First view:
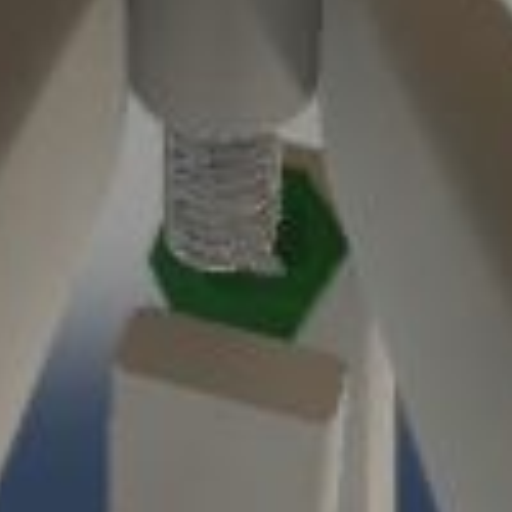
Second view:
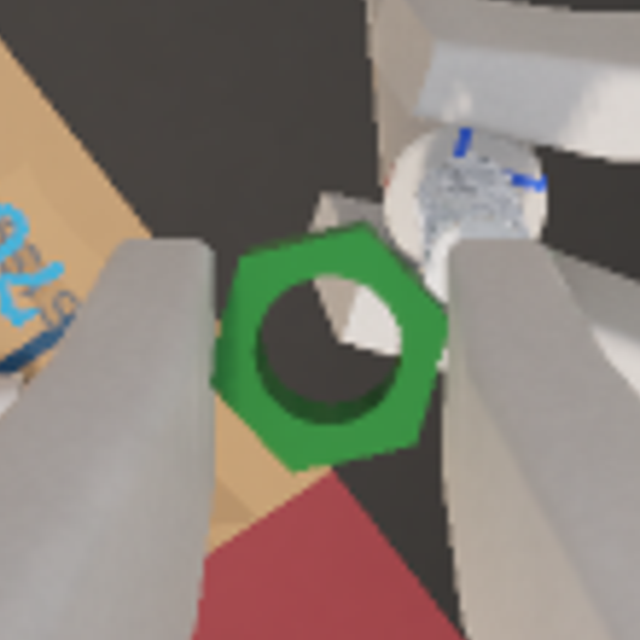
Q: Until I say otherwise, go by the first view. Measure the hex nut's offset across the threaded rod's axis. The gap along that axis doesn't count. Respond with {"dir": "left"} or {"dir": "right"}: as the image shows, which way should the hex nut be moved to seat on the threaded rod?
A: {"dir": "left"}

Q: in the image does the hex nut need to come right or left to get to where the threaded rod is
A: left

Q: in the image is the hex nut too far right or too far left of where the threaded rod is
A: too far right

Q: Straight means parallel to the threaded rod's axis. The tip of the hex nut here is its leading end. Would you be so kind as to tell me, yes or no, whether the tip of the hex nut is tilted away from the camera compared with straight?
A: No

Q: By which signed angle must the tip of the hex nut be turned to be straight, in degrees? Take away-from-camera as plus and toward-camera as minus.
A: +6.0°

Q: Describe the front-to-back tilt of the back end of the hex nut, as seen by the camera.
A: Leaning away from the camera

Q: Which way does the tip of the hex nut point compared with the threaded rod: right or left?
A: Right

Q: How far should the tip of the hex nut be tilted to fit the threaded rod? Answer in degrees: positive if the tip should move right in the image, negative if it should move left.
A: -14.9°

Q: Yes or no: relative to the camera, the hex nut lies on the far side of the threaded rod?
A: Yes
